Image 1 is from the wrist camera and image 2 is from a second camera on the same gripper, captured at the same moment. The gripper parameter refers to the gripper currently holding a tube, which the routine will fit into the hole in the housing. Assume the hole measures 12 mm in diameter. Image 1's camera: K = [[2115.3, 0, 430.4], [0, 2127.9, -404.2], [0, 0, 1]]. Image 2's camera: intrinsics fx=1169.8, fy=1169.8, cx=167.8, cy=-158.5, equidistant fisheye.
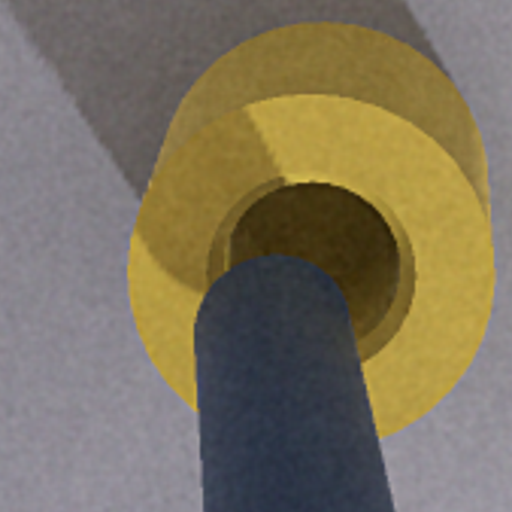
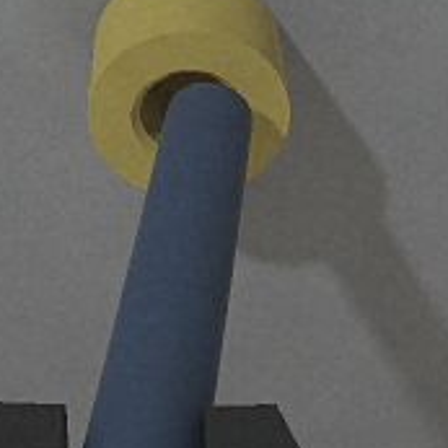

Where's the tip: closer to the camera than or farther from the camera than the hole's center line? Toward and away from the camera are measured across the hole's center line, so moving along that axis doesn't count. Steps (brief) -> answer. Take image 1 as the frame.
Image 1: tip at [272, 331], hole at [311, 274]
Image 2: tip at [209, 118], hole at [188, 118]
Let g be the gap along the axis, d the offset away from image 1's camera, and s the offset to the right in image 1
s ≈ -2.0 mm
In image 1 it looks 3.8 mm out along the axis: 0.39 g + 0.92 d + 0.02 s = 3.8
In image 2 it looks 0.1 mm out along the axis: 0.57 g - 0.81 d - 0.15 s = 0.1
Solving: g = 3.5 mm, d = 2.7 mm
=> farther
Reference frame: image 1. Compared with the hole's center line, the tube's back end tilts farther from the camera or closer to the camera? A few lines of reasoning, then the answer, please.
Tip at [272, 331]
20 mm back along its center line: [294, 482]
If it were straight, that would be at [245, 486]
The difference has a component of 9.2 px closer to the camera
At about 17.18 px/mm, that's 9.2 / 17.18 = 0.5 mm
Its back end leans asin(0.5 / 20) = 1° that way, so its tip points farther from the camera
=> closer
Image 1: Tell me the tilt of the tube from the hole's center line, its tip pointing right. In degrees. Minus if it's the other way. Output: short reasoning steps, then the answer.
Tip at [272, 331]
20 mm back along its center line: [294, 482]
If it were straight, that would be at [245, 486]
The difference has a component of 47.3 px right
At about 17.8 px/mm, that's 47.3 / 17.8 = 2.7 mm
Its back end leans asin(2.7 / 20) = 8° that way, so its tip points left
=> -8
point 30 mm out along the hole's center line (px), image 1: [279, 505]
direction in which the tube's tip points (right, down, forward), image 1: [-0.14, -0.08, 0.99]
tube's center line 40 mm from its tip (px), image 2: [162, 365]
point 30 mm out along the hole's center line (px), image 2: [193, 285]
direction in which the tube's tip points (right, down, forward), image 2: [0.14, -0.37, 0.92]
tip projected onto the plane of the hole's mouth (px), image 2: [208, 102]
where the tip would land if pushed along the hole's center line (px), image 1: [276, 308]
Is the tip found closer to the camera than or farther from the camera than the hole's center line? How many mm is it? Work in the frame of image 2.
closer, 2.3 mm
